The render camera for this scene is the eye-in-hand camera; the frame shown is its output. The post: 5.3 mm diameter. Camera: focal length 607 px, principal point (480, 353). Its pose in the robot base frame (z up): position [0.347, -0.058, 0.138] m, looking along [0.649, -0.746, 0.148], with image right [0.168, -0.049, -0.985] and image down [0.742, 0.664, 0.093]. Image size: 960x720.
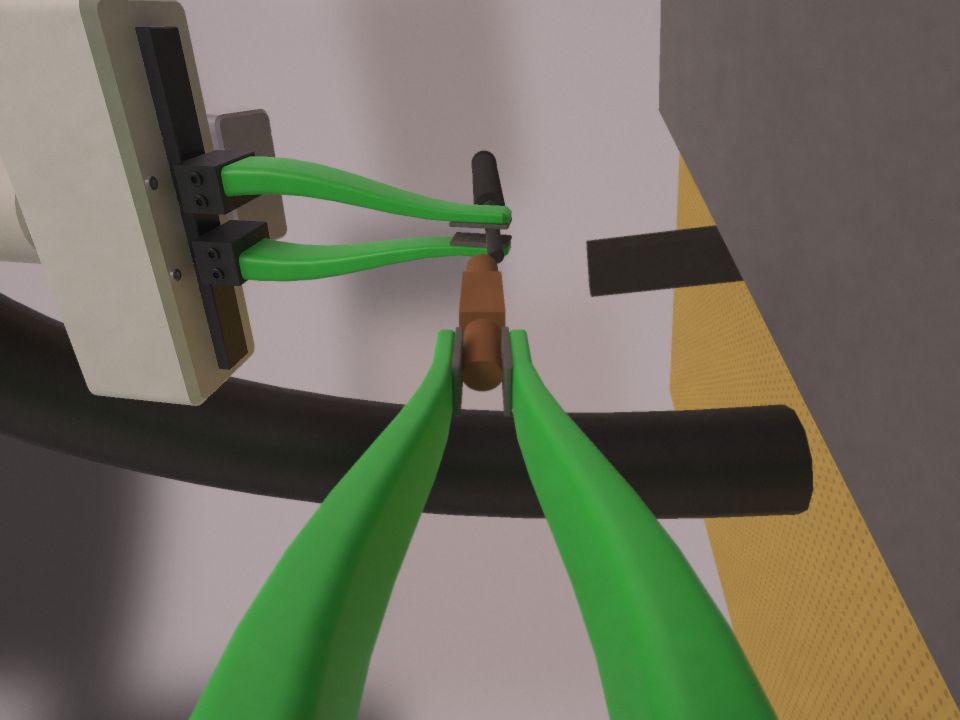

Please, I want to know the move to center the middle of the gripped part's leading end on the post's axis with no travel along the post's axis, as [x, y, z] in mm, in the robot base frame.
[-3.1, -1.2, -5.0]

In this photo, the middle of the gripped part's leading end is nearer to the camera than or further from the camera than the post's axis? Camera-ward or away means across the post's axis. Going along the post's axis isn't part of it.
Further

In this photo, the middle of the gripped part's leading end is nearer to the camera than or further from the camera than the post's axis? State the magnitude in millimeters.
Further, 3.6 mm

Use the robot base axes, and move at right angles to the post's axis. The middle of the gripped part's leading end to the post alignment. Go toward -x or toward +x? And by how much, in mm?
-x, 3.1 mm

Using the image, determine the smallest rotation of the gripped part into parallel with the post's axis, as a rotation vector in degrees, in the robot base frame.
[0, -1, -5]

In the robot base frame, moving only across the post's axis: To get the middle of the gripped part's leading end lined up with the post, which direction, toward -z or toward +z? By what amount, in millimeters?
-z, 5.0 mm

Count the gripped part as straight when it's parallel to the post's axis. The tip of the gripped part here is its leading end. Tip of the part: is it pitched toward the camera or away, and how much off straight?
Away, 5°

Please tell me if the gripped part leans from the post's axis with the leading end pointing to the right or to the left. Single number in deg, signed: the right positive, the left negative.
1

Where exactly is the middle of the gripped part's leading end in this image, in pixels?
(482, 269)

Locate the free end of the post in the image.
(496, 256)

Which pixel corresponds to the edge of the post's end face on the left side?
(489, 257)

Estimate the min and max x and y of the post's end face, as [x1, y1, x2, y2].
[489, 250, 502, 262]

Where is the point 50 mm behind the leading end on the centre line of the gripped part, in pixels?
(482, 326)

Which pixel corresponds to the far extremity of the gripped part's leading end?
(483, 284)

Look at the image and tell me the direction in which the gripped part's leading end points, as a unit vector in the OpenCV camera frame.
[0.00, -0.41, 0.91]

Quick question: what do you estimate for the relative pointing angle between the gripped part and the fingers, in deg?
0°

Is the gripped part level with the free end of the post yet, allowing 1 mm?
Yes

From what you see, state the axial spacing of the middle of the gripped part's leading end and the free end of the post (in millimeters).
0.6 mm

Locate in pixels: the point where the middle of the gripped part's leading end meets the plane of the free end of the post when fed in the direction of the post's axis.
(482, 268)

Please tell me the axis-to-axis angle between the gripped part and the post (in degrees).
5°
